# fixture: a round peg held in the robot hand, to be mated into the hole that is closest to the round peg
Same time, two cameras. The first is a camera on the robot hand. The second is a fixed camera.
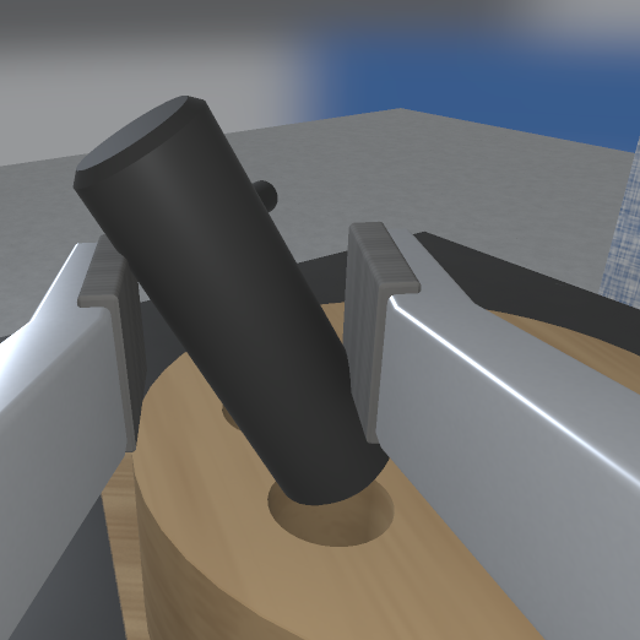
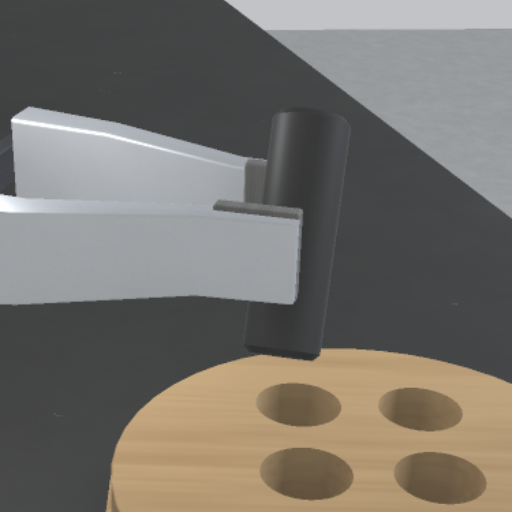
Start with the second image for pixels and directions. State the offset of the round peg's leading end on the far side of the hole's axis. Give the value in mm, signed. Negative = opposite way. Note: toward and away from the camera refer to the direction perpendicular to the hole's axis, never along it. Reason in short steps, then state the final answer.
The second image: lower end at [280, 356], hole at [298, 404]
The first image: lower end at [338, 464], hole at [330, 502]
Let g be the gap along the axis, d the offset away from the second image's camera, and s the offset to the right in the second image
s ≈ -6.6 mm
In the second image it looks 13.5 mm out along the axis: 0.86 g + 0.5 d + 0.01 s = 13.5
In the first image it looks 1.0 mm across the axis (right is positive): -0.94 d - 0.34 s = 1.0
Solving: g = 15.0 mm, d = 1.3 mm
Final answer: 1.3
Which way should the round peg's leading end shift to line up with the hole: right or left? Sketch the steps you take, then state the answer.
Lower end at [280, 356], hole at [298, 404]
Gap along the axis ≈ 14.9 mm
Pushed straight in, it lands at [276, 400]
Its miss has a component of 21.9 px left
Scale that way ≈ 3.33 px/mm
Offset = 21.9 / 3.33 = 6.6 mm
Final answer: Right
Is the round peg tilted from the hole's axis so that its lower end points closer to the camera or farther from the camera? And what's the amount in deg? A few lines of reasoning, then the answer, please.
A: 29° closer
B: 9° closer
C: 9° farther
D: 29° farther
If it were straight, the round peg would be seen about 62° from end-on
It's seen about 91° from end-on
Its back end leans 91 - 62 = 29° farther from the camera, so its lower end points closer to the camera
Final answer: A
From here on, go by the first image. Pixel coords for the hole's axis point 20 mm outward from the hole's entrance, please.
[336, 421]
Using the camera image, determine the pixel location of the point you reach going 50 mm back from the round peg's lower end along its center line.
[203, 248]
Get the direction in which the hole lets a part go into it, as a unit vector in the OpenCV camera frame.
[0.02, 0.88, 0.48]
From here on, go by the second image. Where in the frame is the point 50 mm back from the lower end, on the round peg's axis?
[303, 187]
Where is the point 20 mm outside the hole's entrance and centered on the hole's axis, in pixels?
[303, 345]
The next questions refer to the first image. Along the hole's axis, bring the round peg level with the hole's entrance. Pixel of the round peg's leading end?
[333, 524]
